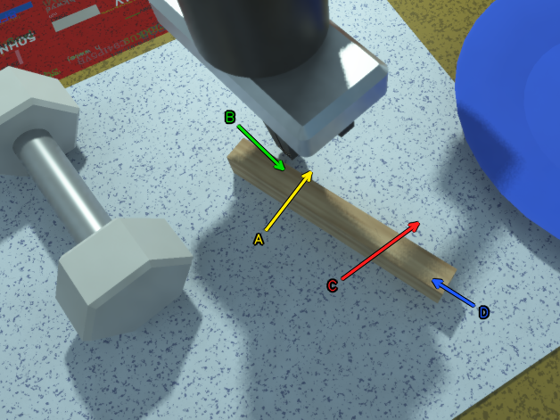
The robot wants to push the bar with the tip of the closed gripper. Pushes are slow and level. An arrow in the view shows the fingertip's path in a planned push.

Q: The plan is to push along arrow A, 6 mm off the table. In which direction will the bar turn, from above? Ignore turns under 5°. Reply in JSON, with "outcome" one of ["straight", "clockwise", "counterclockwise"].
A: {"outcome": "clockwise"}
